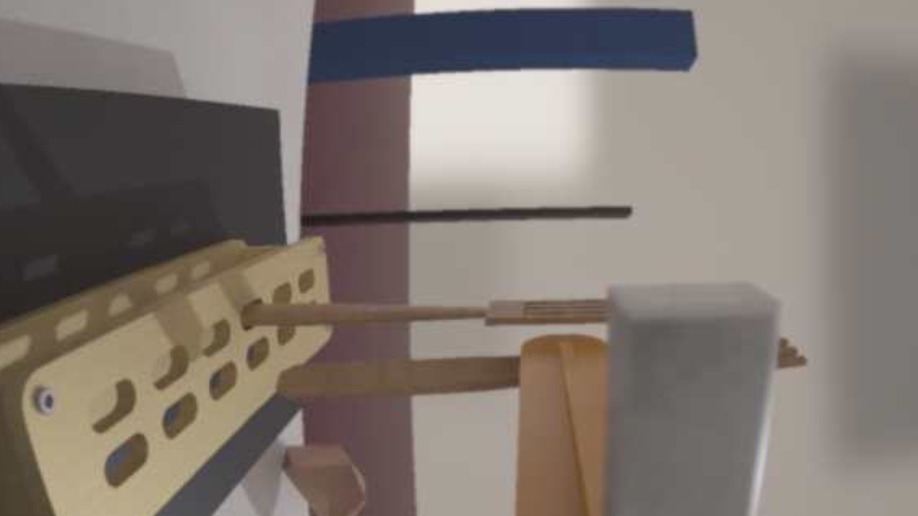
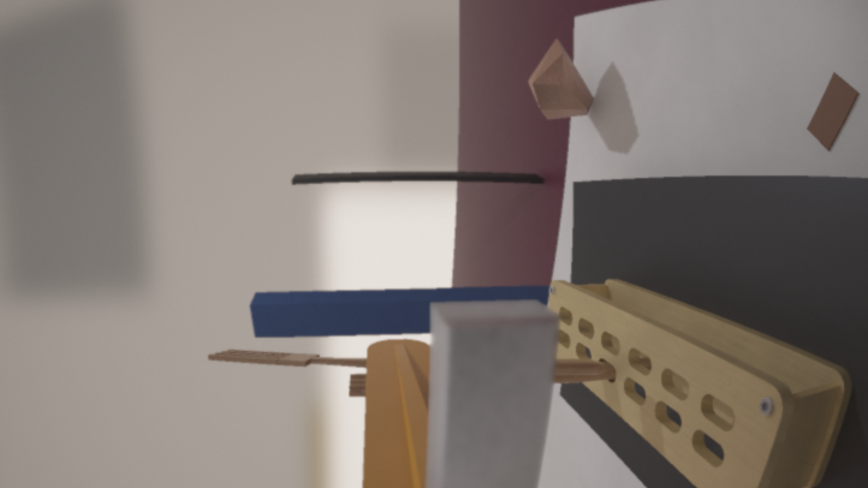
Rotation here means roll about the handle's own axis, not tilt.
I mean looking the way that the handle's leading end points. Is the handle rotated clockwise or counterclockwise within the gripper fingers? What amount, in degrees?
Counterclockwise, 12 degrees
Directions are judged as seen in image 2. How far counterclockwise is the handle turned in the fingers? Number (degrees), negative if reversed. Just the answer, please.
12
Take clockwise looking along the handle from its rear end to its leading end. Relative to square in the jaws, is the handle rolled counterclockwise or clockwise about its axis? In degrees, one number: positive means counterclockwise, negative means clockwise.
12
